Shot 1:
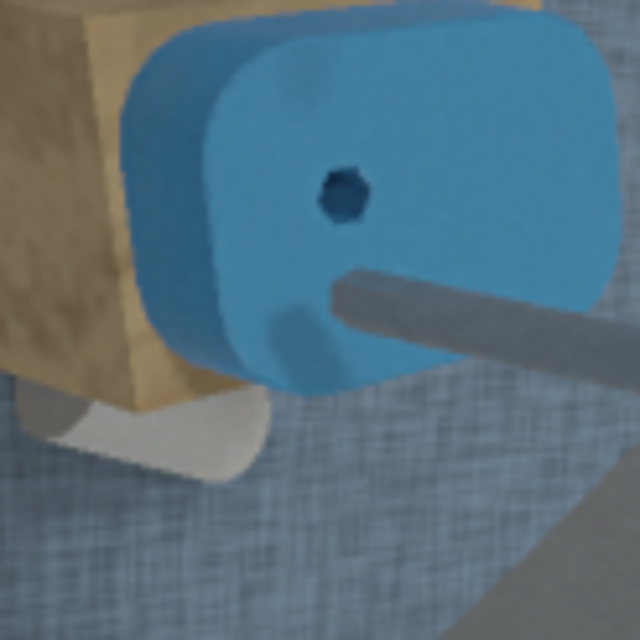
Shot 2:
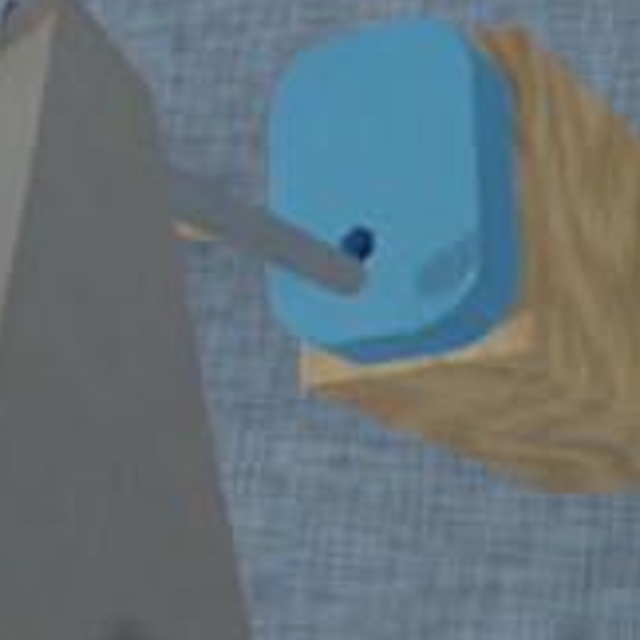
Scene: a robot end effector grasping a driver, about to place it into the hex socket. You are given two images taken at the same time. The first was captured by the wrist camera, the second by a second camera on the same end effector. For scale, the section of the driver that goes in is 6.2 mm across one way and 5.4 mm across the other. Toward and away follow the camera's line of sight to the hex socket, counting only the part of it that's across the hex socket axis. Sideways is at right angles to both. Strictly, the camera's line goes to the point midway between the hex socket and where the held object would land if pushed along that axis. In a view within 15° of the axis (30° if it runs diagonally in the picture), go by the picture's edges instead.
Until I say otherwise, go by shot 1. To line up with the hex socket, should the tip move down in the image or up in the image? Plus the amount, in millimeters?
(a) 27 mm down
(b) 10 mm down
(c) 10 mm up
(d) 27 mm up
c
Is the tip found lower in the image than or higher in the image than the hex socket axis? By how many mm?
Lower, 10 mm
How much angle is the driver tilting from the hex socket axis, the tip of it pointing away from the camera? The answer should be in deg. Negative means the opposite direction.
1
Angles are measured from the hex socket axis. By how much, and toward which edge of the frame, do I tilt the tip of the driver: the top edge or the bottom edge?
2° toward the top edge
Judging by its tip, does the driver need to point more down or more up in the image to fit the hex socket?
up
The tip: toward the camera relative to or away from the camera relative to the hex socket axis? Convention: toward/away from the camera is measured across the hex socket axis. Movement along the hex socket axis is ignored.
Toward
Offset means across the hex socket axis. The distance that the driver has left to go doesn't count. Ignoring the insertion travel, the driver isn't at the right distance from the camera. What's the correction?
Move it farther from the camera.
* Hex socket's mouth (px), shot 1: (346, 196)
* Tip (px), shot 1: (351, 297)
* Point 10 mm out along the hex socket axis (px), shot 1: (412, 212)
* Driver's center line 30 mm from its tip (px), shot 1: (568, 344)
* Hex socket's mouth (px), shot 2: (357, 244)
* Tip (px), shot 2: (350, 278)
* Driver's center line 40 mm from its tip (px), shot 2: (183, 196)
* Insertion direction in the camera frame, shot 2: [0.49, 0.32, 0.81]
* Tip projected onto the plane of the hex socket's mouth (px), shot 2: (394, 302)
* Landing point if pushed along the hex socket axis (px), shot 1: (263, 273)
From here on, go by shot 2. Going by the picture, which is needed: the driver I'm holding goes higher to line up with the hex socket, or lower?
higher
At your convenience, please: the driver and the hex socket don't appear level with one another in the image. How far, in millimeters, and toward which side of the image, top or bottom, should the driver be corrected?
Toward the top, 5 mm
